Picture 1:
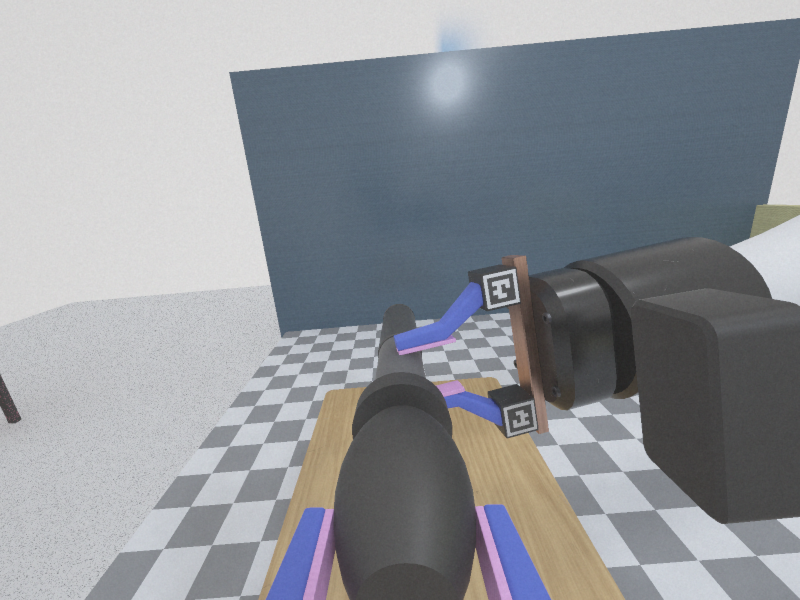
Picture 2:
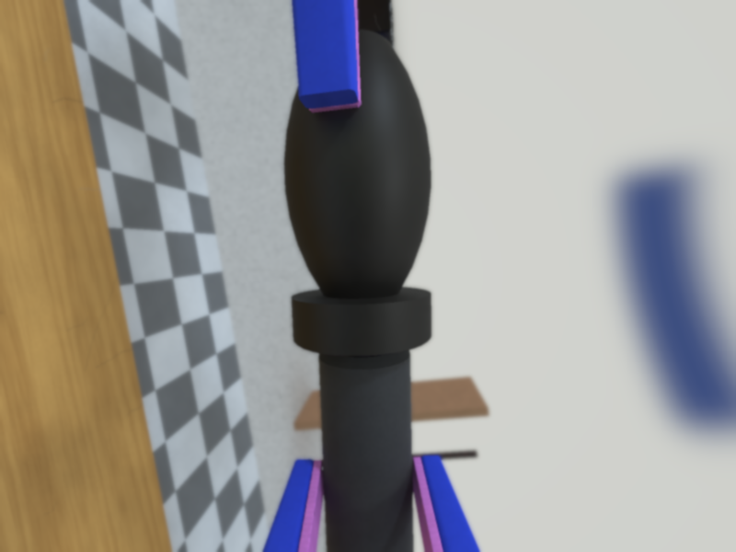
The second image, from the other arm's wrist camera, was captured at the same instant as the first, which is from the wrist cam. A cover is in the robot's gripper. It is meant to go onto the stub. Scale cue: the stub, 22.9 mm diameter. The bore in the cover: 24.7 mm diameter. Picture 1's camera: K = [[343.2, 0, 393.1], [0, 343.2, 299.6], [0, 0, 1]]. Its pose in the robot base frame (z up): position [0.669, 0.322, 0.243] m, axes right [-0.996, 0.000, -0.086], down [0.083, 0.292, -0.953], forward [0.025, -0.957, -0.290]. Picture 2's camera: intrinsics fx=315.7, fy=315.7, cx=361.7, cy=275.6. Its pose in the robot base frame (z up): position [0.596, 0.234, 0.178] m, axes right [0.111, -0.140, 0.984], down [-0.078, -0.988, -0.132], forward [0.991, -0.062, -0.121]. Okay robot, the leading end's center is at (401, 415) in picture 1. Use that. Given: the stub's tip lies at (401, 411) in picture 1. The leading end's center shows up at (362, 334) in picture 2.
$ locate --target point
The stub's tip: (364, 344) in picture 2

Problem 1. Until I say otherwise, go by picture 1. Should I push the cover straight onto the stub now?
Yes. It's lined up and straight, so push it straight on.

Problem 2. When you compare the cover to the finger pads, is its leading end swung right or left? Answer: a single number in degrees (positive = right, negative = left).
0
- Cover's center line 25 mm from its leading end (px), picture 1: (402, 459)
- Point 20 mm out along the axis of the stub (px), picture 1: (402, 442)
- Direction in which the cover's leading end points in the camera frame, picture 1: [0.01, -0.18, 0.98]
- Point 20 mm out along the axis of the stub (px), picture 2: (361, 264)
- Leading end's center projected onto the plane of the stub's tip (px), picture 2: (362, 344)
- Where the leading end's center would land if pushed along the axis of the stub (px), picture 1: (401, 411)
